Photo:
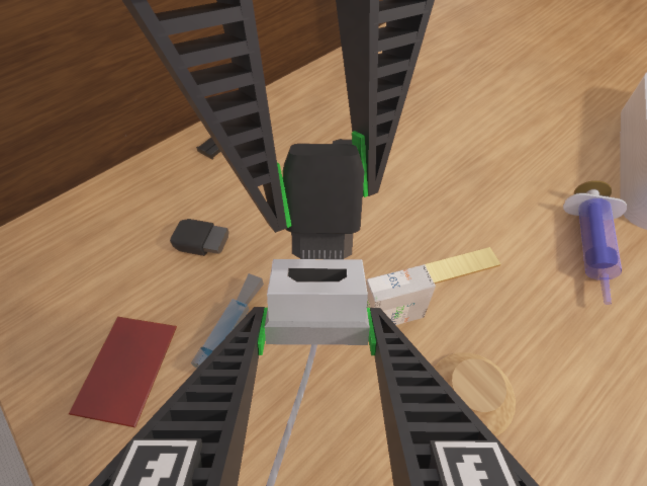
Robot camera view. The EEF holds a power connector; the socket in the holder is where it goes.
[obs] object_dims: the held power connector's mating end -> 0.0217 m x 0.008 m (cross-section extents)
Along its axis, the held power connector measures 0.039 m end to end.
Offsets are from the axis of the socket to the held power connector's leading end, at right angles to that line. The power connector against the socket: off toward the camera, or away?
toward the camera
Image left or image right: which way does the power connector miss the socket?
Image right
